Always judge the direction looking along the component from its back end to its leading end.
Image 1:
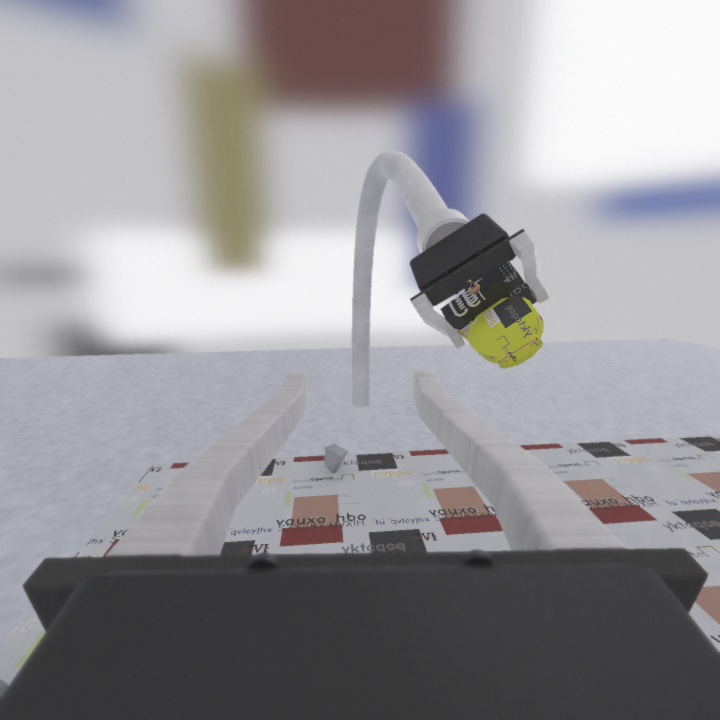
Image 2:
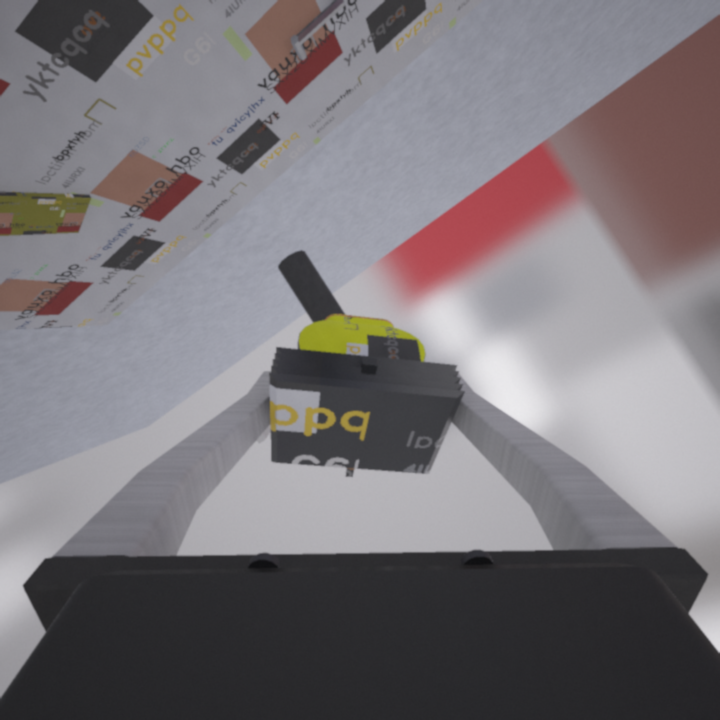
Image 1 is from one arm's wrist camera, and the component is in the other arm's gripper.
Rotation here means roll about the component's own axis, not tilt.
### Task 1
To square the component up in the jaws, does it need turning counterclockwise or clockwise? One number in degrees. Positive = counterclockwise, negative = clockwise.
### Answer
7

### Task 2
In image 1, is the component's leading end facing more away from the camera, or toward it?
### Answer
toward
